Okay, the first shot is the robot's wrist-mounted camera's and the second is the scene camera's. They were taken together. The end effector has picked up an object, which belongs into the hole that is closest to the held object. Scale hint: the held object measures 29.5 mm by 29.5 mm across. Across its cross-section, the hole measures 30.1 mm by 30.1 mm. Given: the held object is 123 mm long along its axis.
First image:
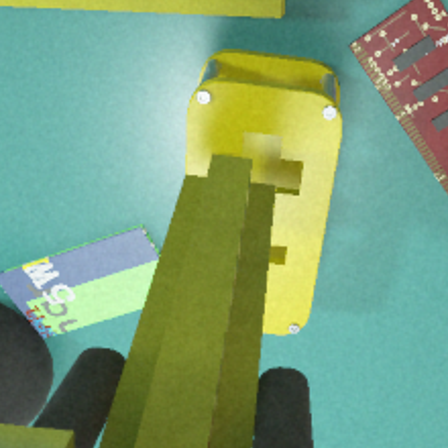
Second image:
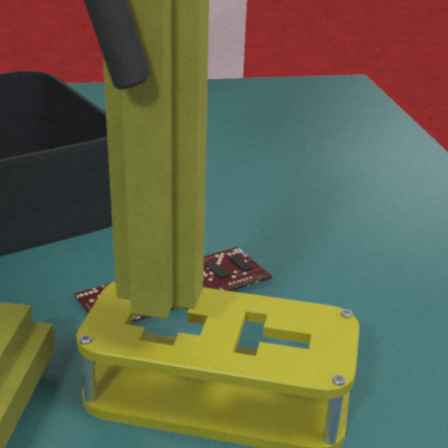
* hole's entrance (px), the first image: (259, 173)
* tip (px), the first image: (230, 195)
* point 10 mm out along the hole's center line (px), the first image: (257, 187)
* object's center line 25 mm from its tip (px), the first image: (221, 236)
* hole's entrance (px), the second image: (166, 319)
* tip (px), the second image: (160, 295)
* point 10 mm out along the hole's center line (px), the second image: (166, 298)
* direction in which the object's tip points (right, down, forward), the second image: [-0.01, 0.84, 0.55]
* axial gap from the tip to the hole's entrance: 1.7 cm
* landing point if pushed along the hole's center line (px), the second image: (160, 332)
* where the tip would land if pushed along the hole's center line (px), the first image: (234, 171)
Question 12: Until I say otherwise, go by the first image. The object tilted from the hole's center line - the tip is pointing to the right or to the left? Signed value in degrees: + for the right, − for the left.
0
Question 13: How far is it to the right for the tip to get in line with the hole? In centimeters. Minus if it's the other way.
0.9
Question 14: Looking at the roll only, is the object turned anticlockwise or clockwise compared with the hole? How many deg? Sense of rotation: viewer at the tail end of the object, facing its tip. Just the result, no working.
0 deg
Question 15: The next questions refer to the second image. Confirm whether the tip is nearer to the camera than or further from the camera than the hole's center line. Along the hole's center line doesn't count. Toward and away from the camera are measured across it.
nearer
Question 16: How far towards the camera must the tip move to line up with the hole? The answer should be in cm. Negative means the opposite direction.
-0.8
